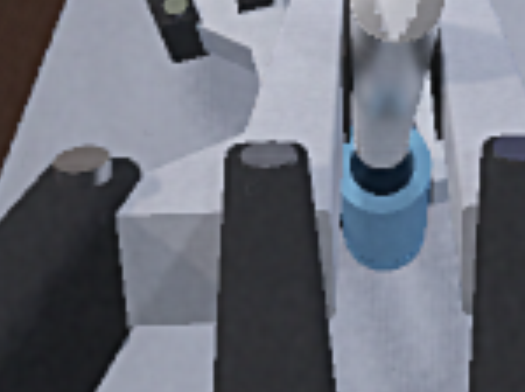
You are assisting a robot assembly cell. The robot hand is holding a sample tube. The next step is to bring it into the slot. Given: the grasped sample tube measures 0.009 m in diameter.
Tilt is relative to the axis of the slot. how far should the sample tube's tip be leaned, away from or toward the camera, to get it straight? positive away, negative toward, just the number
-8°
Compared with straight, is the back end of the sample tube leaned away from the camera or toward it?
Toward the camera
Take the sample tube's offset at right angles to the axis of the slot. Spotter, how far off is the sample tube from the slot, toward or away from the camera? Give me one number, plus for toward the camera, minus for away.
-2 mm
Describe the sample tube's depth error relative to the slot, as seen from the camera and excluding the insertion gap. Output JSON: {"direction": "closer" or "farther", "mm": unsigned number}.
{"direction": "farther", "mm": 2}
